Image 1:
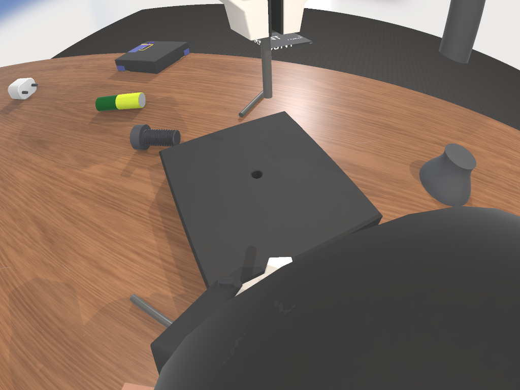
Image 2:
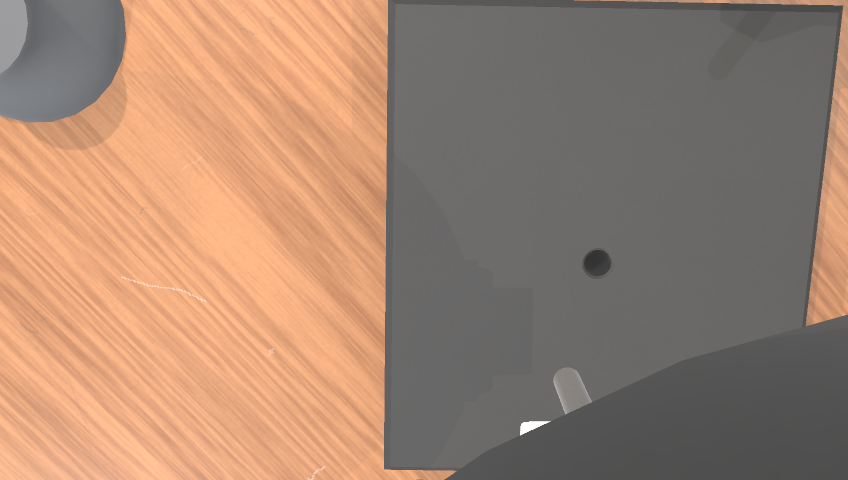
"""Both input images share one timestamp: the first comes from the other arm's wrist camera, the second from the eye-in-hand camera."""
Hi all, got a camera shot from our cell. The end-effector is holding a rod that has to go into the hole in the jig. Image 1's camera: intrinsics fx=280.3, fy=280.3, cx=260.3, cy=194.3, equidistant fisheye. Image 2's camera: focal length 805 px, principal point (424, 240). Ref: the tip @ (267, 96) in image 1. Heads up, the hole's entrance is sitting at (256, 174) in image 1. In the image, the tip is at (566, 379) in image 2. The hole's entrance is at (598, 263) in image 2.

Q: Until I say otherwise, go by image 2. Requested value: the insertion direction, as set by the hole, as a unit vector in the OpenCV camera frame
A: [0.00, -0.20, 0.98]

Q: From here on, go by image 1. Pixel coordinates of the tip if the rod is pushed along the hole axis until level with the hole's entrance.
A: (268, 154)

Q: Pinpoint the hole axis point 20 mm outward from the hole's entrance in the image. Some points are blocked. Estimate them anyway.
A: (255, 143)

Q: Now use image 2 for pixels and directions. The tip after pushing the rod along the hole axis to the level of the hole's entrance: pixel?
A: (534, 313)

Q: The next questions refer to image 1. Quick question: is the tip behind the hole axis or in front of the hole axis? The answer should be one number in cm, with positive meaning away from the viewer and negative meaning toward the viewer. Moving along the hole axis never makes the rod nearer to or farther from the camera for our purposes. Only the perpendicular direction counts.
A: 1.47

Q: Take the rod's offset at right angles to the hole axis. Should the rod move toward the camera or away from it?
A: toward

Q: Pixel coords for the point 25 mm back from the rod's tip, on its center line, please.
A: (265, 45)

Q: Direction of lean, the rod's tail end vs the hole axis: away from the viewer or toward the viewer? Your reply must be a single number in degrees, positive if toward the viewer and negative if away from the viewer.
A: -2

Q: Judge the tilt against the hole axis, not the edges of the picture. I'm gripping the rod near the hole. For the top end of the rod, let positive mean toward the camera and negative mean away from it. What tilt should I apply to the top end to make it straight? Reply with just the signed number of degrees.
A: 2

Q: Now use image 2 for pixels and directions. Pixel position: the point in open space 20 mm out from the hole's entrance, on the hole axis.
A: (622, 289)

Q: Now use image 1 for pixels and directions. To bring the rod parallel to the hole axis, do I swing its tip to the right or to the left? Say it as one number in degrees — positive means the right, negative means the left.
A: -1

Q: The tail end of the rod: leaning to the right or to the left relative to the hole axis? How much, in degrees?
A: Left, 1 deg

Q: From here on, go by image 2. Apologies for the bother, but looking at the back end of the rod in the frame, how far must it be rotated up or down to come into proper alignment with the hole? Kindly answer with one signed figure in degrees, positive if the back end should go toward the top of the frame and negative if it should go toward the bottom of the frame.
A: +2°

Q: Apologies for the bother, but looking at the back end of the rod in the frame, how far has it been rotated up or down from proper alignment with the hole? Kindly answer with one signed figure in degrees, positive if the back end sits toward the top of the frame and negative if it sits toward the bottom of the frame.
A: -2°
